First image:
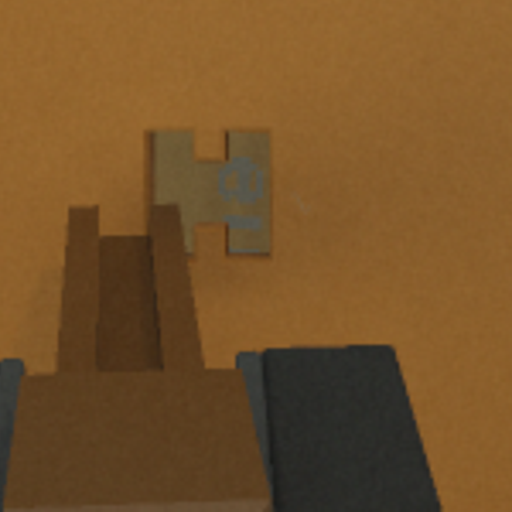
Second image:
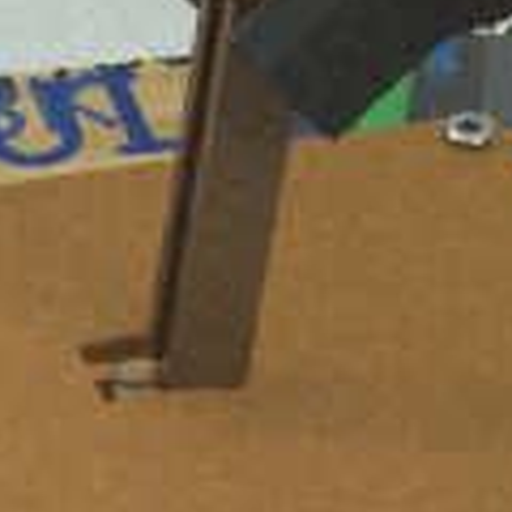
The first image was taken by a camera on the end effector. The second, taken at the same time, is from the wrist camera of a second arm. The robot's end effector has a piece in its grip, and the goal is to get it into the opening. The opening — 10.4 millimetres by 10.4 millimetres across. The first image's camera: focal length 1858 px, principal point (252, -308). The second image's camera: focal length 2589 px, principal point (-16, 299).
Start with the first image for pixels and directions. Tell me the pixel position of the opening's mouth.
(208, 194)
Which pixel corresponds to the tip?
(123, 259)
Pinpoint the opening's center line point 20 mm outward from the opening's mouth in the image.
(175, 216)
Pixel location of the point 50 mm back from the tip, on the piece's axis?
(132, 496)
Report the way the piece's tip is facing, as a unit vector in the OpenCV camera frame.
[-0.08, 0.03, 1.00]
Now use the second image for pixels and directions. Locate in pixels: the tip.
(194, 370)
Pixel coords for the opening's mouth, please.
(133, 364)
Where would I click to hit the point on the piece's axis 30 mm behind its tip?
(235, 129)
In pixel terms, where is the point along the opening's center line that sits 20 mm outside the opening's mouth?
(142, 227)
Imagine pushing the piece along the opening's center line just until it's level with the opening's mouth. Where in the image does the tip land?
(192, 393)
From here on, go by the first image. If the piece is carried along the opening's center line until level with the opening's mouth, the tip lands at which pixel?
(130, 254)
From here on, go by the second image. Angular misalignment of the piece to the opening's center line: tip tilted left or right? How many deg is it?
Left, 4°
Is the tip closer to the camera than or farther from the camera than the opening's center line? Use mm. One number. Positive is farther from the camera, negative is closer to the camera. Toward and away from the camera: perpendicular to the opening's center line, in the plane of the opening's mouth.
-4.4
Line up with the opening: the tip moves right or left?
Left
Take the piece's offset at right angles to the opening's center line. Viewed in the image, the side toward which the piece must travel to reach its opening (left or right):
Left
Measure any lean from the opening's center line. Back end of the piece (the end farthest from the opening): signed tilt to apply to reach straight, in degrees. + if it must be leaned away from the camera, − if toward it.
-13°
